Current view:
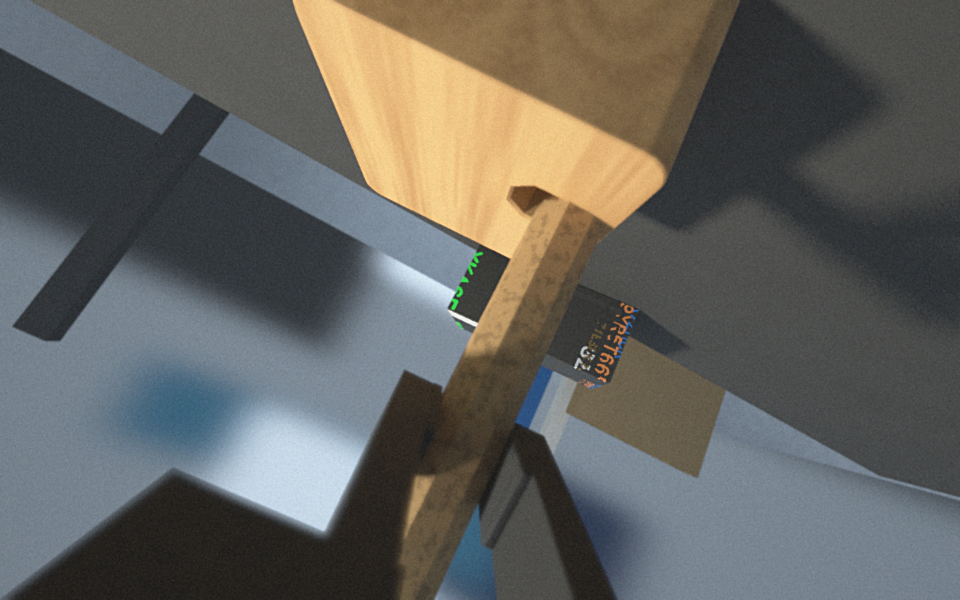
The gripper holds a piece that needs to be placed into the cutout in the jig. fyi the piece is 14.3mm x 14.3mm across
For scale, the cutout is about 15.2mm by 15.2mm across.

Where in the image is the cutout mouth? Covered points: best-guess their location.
(540, 208)
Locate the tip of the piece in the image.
(568, 220)
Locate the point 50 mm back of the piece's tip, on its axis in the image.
(465, 432)
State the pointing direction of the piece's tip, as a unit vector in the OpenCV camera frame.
[0.45, -0.86, 0.25]
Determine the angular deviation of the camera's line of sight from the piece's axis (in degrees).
62°
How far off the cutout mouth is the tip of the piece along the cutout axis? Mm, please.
0.4 mm
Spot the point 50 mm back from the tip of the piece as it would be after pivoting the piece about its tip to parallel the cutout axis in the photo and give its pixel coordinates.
(469, 433)
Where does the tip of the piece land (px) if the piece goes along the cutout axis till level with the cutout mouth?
(568, 219)
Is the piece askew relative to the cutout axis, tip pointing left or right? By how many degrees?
right, 1°
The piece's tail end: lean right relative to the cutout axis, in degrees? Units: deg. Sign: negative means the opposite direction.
-1
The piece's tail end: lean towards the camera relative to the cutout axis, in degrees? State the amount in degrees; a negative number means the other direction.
1
